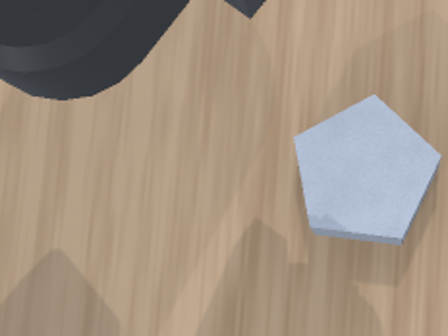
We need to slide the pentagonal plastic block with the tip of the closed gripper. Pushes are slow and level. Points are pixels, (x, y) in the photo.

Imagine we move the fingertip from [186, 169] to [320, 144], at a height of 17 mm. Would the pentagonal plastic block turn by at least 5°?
Yes.
